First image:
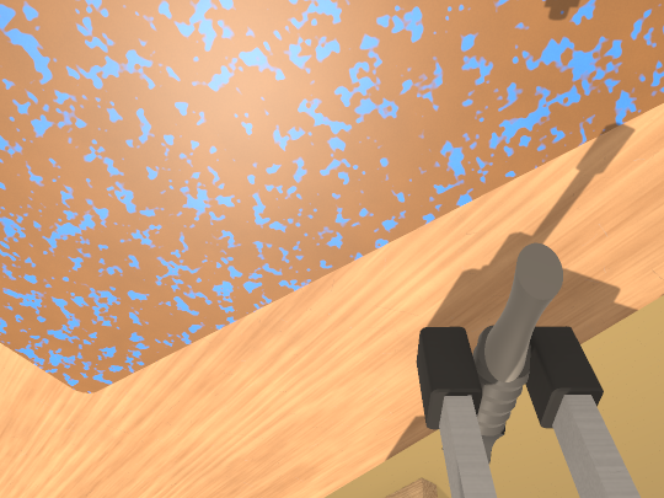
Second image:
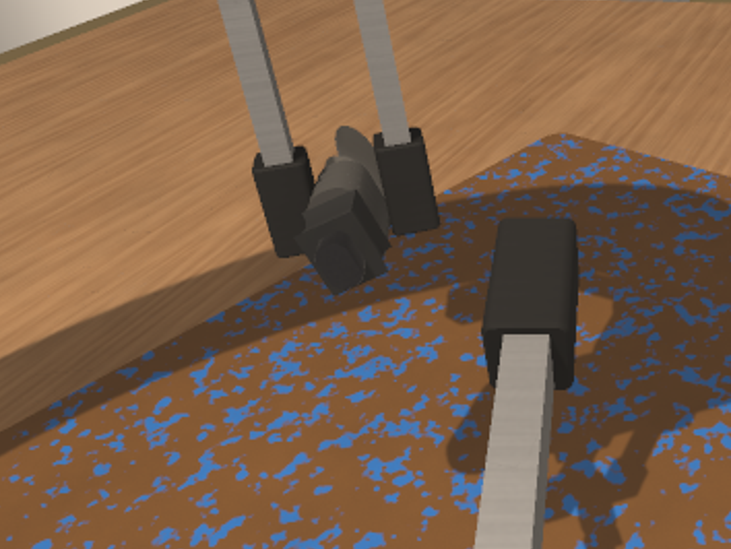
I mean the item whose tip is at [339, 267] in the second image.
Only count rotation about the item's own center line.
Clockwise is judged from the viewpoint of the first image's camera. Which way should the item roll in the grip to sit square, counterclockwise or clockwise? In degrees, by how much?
Counterclockwise, 17 deg
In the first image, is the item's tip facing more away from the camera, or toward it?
Away
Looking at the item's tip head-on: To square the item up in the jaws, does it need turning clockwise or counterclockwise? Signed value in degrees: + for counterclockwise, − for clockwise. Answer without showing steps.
-17
